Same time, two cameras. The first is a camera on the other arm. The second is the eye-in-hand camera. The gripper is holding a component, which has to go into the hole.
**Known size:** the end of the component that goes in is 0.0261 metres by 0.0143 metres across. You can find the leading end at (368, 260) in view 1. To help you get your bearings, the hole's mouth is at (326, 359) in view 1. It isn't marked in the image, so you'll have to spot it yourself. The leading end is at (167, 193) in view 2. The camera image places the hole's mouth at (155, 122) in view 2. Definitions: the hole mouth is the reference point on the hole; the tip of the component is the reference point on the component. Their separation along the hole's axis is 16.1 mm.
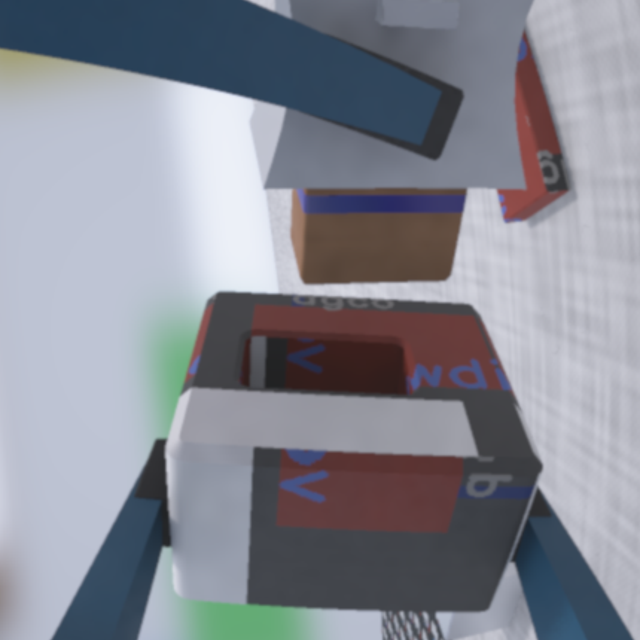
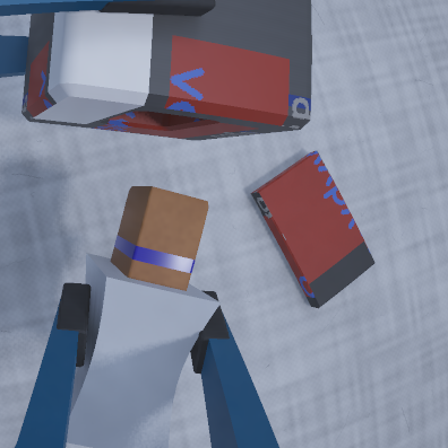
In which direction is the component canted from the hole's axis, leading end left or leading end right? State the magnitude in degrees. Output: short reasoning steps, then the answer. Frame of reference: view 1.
Leading end at (368, 260)
30 mm back along its center line: (385, 96)
If it were straight, that would be at (381, 88)
The difference has a component of 3.8 px right
At about 6.39 px/mm, that's 3.8 / 6.39 = 0.6 mm
Its rear end leans asin(0.6 / 30) = 1° that way, so its leading end points left
Answer: left, 1°
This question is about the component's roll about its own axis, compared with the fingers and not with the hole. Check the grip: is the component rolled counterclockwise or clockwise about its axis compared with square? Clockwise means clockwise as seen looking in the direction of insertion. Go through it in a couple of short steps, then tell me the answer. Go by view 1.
Across its leading end, its midline runs from (298, 262) to (435, 259)
Square in the fingers, that would run from (300, 267) to (432, 254)
So it's rolled about 8° clockwise
Answer: clockwise
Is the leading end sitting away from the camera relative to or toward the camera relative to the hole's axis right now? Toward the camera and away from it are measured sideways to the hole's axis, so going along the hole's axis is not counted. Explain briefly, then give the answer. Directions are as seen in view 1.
View 1: leading end at (368, 260), hole at (326, 359)
View 2: leading end at (167, 193), hole at (155, 122)
Let g be the gap along the axis, d the offset away from view 1's camera, and s the offset to the right in view 1
s ≈ 5.8 mm
In view 1 it looks 17.6 mm out along the axis: 0.86 g + 0.52 d - 0.01 s = 17.6
In view 2 it looks 4.3 mm across the axis (right is positive): 0.9 d - 0.44 s = 4.3
Solving: g = 15.9 mm, d = 7.6 mm
Answer: away
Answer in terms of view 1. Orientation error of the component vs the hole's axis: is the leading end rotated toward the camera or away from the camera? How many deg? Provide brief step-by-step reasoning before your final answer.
If it were straight, the component would be seen about 67° from end-on
It's seen about 58° from end-on
Its rear end leans 67 - 58 = 9° toward the camera, so its leading end points away from the camera
Answer: away, 9°
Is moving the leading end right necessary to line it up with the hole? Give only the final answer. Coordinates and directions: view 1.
no
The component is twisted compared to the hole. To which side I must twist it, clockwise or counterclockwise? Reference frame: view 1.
Clockwise
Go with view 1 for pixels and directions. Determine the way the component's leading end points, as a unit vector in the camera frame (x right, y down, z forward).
[0.03, 0.79, 0.62]
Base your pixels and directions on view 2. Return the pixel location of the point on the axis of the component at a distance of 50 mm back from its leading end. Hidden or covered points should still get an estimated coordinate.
(112, 384)
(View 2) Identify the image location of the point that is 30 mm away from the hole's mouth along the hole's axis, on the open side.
(143, 252)
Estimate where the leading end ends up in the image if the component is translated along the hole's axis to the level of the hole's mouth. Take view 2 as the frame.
(172, 127)
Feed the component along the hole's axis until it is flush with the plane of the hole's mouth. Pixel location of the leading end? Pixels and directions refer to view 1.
(360, 341)
